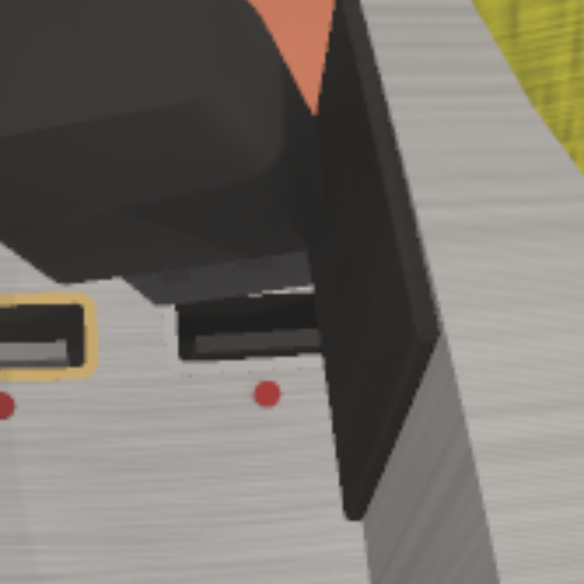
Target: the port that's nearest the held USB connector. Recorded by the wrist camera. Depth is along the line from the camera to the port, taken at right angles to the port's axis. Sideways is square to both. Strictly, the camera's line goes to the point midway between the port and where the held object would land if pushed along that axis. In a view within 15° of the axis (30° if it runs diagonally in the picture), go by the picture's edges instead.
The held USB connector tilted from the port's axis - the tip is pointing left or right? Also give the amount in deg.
20.1° right
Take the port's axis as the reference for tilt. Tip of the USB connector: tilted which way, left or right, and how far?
20.1° to the right
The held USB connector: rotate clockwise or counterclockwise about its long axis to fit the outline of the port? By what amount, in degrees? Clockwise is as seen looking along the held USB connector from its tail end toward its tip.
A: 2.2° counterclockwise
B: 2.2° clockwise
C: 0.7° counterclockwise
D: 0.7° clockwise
A
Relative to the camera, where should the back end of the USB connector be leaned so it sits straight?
Away from the camera
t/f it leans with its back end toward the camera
true
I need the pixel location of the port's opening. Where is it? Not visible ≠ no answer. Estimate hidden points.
(260, 326)
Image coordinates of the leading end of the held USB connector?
(238, 265)
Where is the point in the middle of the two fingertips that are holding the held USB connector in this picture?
(128, 103)
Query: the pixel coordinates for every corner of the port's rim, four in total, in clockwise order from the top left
(174, 299), (338, 289), (345, 352), (179, 363)
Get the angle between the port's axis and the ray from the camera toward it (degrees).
18.1
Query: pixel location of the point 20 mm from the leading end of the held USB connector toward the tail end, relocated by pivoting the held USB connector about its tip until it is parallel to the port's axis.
(278, 133)
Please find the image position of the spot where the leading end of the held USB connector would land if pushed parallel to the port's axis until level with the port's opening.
(224, 309)
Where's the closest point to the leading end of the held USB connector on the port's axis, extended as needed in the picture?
(278, 284)
